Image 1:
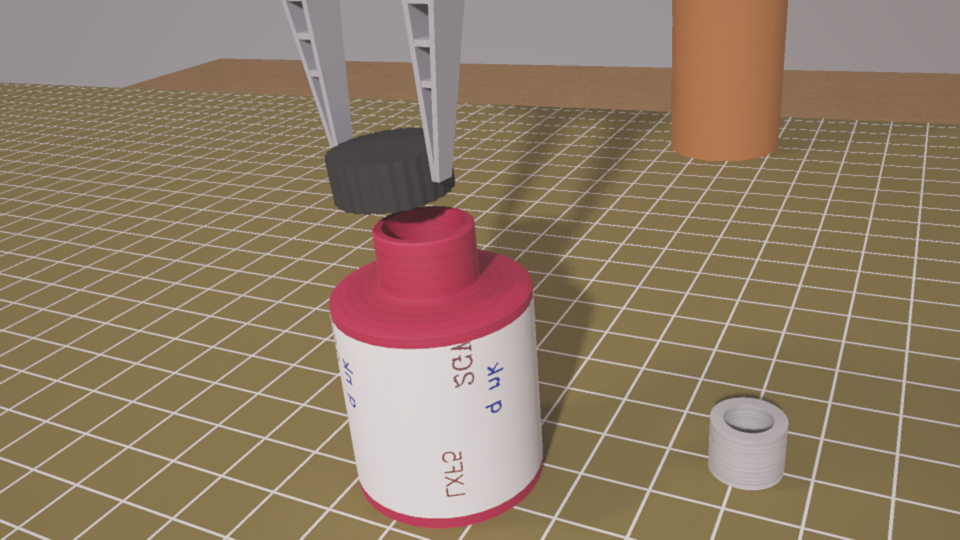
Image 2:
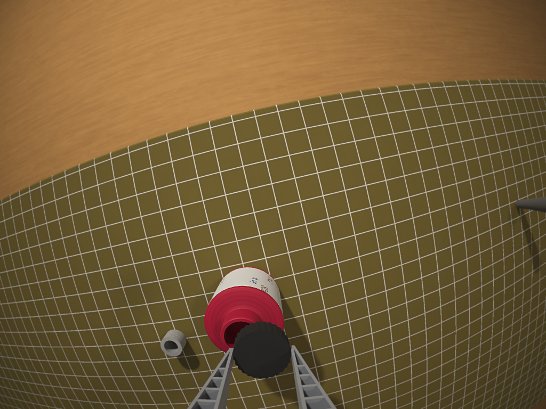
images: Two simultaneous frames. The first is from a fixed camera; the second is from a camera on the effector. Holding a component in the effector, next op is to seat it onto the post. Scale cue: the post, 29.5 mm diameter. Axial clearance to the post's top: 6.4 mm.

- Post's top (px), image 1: (423, 223)
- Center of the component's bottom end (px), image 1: (395, 191)
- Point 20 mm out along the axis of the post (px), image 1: (415, 156)
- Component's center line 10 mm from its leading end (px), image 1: (388, 159)
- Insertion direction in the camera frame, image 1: [0.08, 0.90, 0.42]
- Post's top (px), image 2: (241, 337)
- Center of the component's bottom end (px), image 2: (261, 345)
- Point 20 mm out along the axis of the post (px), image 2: (239, 351)
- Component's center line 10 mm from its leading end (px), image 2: (262, 352)
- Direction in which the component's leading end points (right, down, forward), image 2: [-0.07, 0.02, 1.00]
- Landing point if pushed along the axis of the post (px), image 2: (261, 341)
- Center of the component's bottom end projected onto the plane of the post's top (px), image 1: (397, 211)
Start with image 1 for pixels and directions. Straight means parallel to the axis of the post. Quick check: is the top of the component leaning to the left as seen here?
Yes.
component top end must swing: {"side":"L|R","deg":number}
{"side":"R","deg":3}
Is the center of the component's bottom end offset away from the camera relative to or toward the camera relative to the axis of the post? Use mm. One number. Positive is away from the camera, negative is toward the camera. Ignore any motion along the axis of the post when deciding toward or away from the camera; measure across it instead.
12.1
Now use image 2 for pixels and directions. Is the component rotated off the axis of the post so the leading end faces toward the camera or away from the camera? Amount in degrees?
Away, 2°
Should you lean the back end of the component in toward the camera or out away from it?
away
